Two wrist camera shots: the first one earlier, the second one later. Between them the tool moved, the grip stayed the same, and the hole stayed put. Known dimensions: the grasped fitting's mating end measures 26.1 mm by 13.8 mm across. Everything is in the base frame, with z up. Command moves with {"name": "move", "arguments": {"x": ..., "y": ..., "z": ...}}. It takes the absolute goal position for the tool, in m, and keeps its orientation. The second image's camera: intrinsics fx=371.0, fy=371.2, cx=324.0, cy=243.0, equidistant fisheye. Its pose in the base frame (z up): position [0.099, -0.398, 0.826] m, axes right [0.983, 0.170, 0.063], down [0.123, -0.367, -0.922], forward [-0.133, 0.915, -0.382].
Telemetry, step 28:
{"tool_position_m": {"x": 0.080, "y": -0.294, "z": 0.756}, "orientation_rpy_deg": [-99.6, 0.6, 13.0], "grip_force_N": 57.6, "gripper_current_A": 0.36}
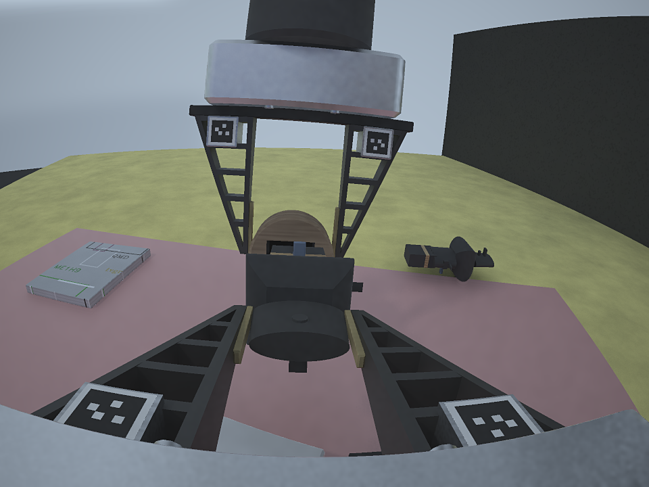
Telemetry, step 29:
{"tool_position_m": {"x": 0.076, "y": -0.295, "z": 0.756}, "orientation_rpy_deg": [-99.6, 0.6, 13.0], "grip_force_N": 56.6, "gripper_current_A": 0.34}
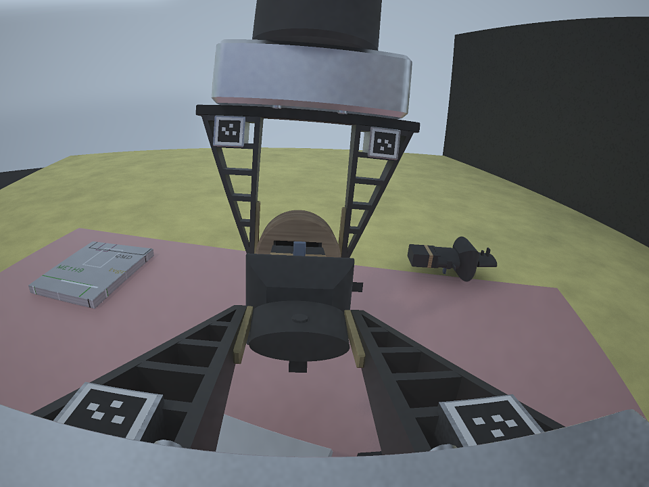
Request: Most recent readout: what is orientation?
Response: [-99.6, 0.6, 13.0]

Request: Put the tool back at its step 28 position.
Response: {"name": "move", "arguments": {"x": 0.080, "y": -0.294, "z": 0.756}}

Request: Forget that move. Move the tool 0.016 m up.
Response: {"name": "move", "arguments": {"x": 0.076, "y": -0.295, "z": 0.772}}

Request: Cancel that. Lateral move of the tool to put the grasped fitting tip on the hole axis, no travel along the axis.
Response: {"name": "move", "arguments": {"x": 0.076, "y": -0.295, "z": 0.756}}
